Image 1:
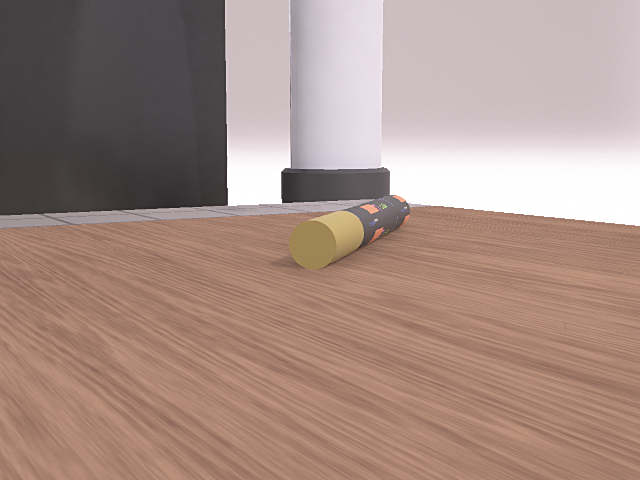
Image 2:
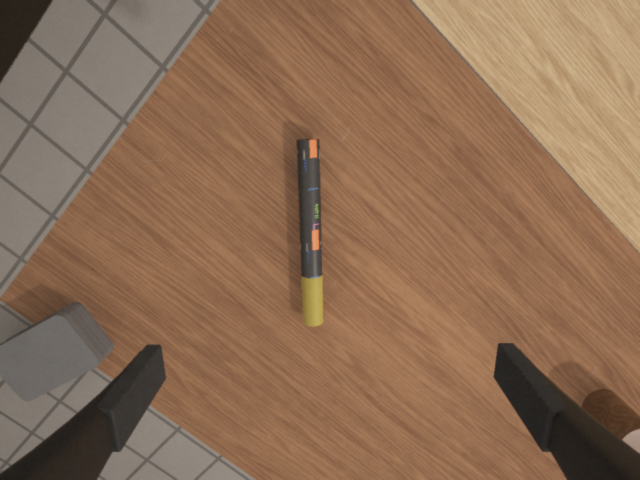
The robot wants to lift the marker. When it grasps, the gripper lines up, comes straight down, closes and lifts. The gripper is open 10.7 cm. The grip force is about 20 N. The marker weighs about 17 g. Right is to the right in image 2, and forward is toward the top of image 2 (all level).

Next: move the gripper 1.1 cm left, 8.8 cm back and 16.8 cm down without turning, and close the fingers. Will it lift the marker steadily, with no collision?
No

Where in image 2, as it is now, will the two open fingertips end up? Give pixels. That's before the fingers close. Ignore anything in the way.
[245, 333] and [379, 333]

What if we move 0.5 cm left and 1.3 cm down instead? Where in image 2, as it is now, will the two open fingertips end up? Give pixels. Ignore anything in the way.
[165, 340] and [465, 338]

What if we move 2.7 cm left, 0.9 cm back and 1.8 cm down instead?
[113, 352] and [398, 351]
